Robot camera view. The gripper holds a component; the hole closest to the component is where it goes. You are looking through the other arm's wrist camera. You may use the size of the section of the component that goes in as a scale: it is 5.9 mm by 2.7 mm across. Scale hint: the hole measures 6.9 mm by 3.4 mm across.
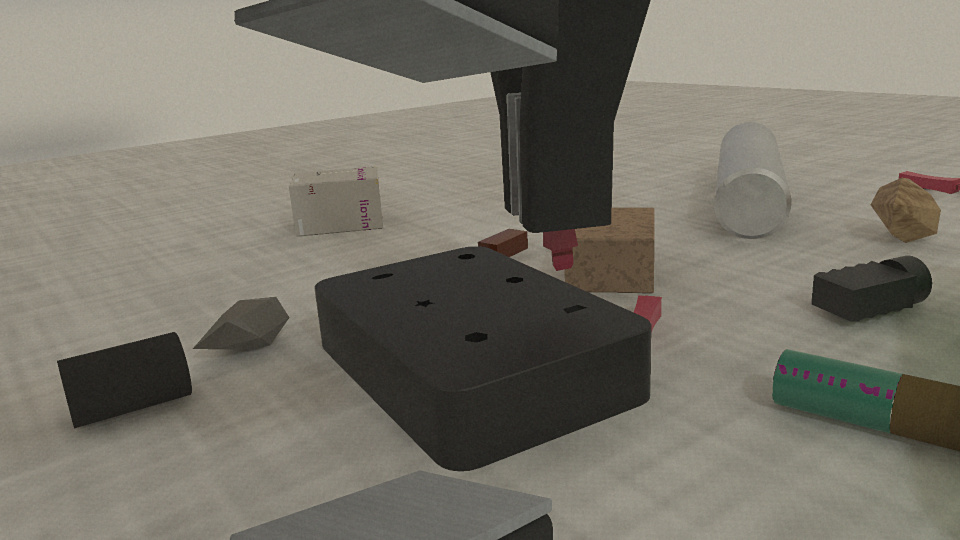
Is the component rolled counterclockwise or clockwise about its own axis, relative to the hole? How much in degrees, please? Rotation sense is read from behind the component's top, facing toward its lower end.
clockwise, 13.1°
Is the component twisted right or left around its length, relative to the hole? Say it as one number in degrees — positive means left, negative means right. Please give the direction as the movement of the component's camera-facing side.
13.1
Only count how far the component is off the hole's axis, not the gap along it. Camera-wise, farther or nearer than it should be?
Farther
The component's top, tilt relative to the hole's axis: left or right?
left
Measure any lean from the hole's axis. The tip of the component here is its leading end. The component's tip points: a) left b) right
b
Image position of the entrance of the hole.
[573, 308]
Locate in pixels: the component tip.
[562, 268]
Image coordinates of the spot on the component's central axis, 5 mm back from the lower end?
[560, 251]
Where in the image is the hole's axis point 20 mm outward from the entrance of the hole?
[572, 239]
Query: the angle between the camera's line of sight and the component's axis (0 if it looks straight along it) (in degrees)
75.2°
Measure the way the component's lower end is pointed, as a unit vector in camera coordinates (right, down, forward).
[0.11, 0.96, 0.24]
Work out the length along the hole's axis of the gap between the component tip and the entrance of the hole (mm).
9.4 mm
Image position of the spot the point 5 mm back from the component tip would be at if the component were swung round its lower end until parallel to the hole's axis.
[561, 251]
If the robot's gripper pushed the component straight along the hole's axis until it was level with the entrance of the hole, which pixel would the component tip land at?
[563, 300]
